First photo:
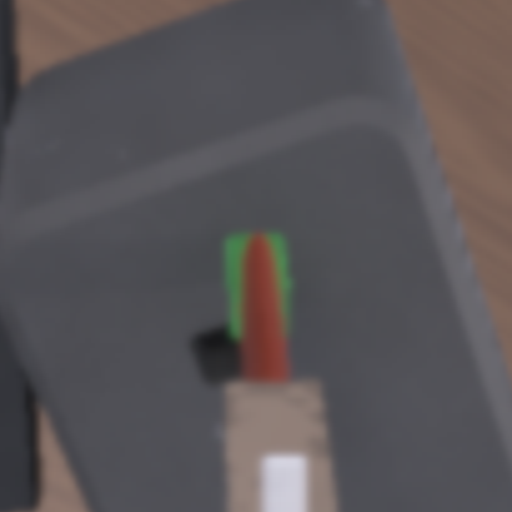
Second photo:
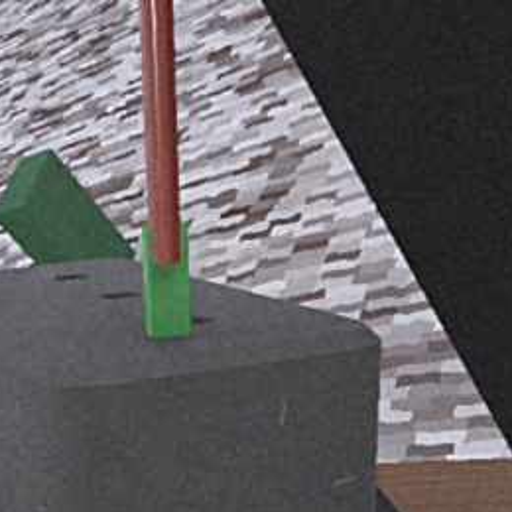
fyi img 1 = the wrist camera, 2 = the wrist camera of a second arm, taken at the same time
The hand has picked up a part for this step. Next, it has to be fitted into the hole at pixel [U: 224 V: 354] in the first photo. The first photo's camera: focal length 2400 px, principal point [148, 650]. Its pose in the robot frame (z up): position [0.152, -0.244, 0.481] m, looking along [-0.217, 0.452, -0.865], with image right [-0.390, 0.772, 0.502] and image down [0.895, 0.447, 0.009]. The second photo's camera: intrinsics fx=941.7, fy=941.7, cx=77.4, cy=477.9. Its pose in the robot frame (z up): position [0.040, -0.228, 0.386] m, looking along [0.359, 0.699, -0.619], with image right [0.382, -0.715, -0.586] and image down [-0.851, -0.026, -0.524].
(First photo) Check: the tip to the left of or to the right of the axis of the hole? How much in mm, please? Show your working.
Tip at [255, 259], hole at [224, 354]
Gap along the axis ≈ 0.4 mm
Pushed straight in, it lands at [255, 256]
Its miss has a component of 37.4 px to the right
Scale that way ≈ 13.71 px/mm
Offset = 37.4 / 13.71 = 2.7 mm
Answer: 2.7 mm right
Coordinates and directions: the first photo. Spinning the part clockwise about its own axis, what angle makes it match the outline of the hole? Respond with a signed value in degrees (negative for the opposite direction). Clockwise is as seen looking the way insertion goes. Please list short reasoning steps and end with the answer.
Across its tip, its midline runs from [228, 260] to [283, 258]
Matched to the hole, that would run from [229, 268] to [281, 250]
So it's rolled about 18° clockwise
Answer: -18
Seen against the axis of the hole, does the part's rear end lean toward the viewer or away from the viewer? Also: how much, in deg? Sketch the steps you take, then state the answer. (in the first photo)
If it were straight, the part would be seen about 22° from end-on
It's seen about 22° from end-on
Its rear end leans 22 - 22 = 0°
Answer: 0°
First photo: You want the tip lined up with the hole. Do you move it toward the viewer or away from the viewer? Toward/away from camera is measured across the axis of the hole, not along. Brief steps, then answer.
The first photo: tip at [255, 259], hole at [224, 354]
The second photo: tip at [168, 332], hole at [187, 320]
Let g be the gap along the axis, d the offset away from the first photo's camera, and s the offset to the right in the first photo
s ≈ 2.7 mm
In the first photo it looks -6.7 mm out along the axis: 0.41 g + 0.91 d - 0.02 s = -6.7
In the second photo it looks -1.0 mm out along the axis: 0.98 g + 0.18 d - 0.02 s = -1.0
Solving: g = 0.4 mm, d = -7.5 mm
Answer: away
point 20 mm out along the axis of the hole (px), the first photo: [231, 477]
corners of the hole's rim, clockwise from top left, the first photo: [185, 337], [243, 318], [263, 370], [206, 389]
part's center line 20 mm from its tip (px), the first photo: [265, 375]
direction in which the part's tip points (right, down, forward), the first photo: [0.01, -0.52, 0.85]
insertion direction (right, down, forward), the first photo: [0.01, -0.52, 0.85]
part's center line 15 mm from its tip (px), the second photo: [161, 162]
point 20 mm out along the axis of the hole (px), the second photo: [181, 107]
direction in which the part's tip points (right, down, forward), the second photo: [0.07, 0.94, 0.33]
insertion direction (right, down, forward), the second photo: [0.07, 0.94, 0.33]
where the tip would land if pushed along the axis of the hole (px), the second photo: [168, 337]
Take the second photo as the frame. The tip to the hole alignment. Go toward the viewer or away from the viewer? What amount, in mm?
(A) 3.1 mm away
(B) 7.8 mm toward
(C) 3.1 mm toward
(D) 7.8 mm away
D
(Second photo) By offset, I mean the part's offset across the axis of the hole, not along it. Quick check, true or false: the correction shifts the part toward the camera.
False
